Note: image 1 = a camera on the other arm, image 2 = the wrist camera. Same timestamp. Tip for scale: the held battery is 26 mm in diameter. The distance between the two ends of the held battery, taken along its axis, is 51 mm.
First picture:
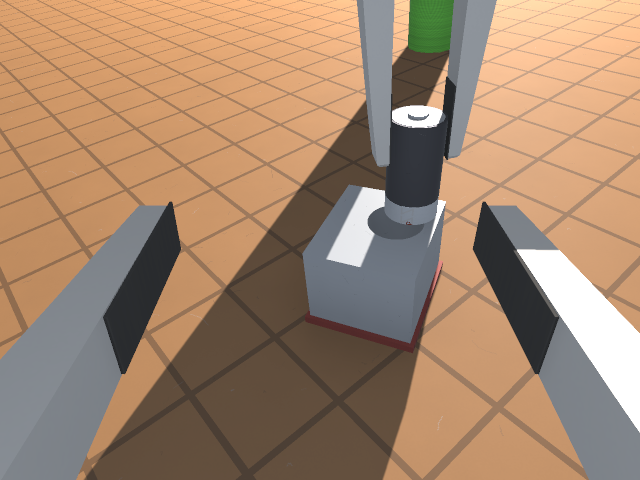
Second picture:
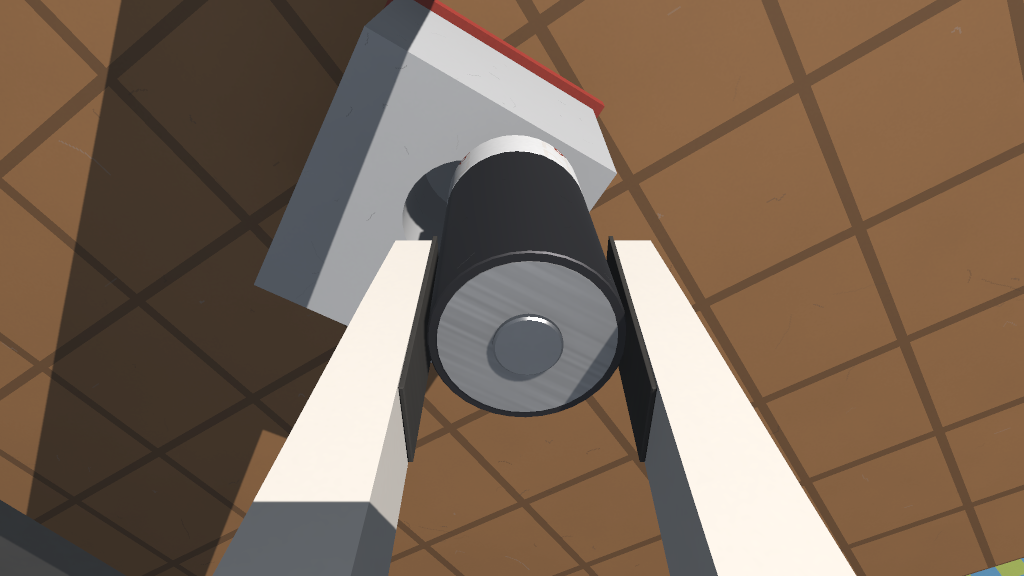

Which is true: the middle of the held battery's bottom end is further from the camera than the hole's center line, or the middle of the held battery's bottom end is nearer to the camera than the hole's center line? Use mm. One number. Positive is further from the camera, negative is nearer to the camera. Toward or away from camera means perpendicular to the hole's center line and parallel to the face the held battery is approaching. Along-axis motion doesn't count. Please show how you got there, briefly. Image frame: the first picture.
The first picture: tip at [410, 210], hole at [395, 221]
The second picture: tip at [514, 199], hole at [470, 224]
Let g be the gap along the axis, d the offset away from the first picture's camera, and s the offset to the right in the first picture
s ≈ 6.9 mm
In the first picture it looks 5.7 mm out along the axis: 0.79 g + 0.61 d - 0.01 s = 5.7
In the second picture it looks -6.2 mm out along the axis: 0.45 g - 0.88 d + 0.12 s = -6.2
Solving: g = 0.8 mm, d = 8.4 mm
So: +8.4

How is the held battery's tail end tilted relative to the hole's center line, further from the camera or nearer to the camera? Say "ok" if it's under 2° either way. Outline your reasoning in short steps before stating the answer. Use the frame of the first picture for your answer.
If it were straight, the held battery would be seen about 54° from end-on
It's seen about 57° from end-on
Its tail end leans 57 - 54 = 3° further from the camera, so its tip points nearer to the camera
So: Further

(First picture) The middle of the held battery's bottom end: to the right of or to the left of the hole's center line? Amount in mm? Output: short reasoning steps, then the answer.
Tip at [410, 210], hole at [395, 221]
Gap along the axis ≈ 0.8 mm
Pushed straight in, it lands at [410, 212]
Its miss has a component of 14.0 px to the right
Scale that way ≈ 2.03 px/mm
Offset = 14.0 / 2.03 = 6.9 mm
So: 6.9 mm right

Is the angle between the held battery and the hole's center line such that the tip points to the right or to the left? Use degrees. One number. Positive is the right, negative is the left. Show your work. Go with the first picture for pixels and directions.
Tip at [410, 210]
50 mm back along its center line: [418, 115]
If it were straight, that would be at [416, 118]
The difference has a component of 2.0 px to the right
At about 2.32 px/mm, that's 2.0 / 2.32 = 0.9 mm
Its tail end leans asin(0.9 / 50) = 1° that way, so its tip points to the left
So: -1

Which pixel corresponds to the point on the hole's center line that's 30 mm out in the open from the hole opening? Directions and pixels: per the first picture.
[397, 169]

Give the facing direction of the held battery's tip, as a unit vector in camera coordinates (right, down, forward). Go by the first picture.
[0.05, 0.80, 0.60]

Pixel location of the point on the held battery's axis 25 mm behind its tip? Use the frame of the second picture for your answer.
[519, 255]

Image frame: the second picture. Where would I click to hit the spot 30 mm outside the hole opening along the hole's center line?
[460, 306]

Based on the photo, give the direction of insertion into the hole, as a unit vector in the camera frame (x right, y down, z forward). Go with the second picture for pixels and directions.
[0.00, -0.54, 0.84]

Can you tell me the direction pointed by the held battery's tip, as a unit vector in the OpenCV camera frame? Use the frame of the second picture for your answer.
[-0.03, -0.49, 0.87]

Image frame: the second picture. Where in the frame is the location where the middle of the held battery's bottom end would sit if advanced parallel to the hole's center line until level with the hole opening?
[514, 197]

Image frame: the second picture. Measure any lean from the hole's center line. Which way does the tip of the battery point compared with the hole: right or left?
Left

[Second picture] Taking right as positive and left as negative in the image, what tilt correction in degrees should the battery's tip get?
2°
